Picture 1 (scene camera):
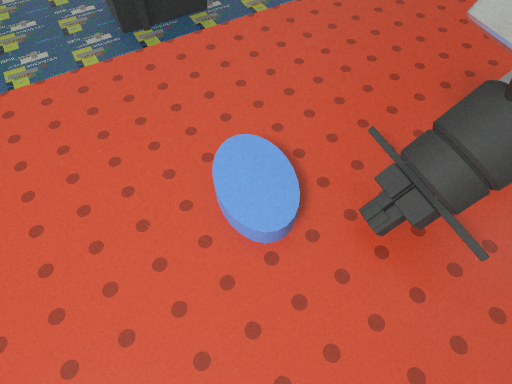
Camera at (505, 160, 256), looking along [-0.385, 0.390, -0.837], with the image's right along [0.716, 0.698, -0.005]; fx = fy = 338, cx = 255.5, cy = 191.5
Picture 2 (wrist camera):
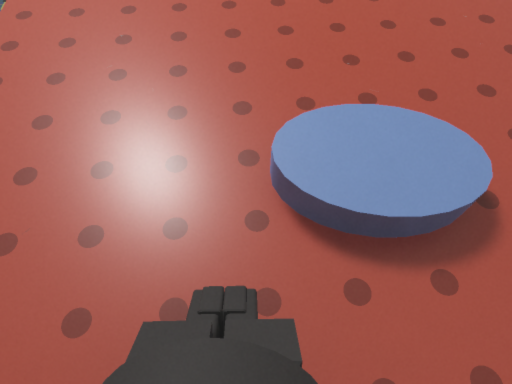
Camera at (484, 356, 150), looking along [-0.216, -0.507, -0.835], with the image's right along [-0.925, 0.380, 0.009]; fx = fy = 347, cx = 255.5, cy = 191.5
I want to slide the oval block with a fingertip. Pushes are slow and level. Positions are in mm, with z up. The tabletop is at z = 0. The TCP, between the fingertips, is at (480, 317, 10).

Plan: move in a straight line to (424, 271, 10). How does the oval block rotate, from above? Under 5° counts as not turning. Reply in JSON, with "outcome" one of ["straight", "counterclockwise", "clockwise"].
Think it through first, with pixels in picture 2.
The push goes from (225, 308) to (301, 177).
In picture 2, it goes mostly up.
The center of mass is at (373, 166).
The push's line passes left of the center of mass.
Pushing up, left of the center of mass, turns it clockwise.
Answer: {"outcome": "clockwise"}

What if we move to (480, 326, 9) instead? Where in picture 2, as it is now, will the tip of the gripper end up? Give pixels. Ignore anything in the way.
(232, 329)

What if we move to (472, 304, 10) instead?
(234, 270)

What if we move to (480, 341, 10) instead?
(247, 370)

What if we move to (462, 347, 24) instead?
(305, 361)

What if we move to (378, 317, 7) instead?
(431, 226)
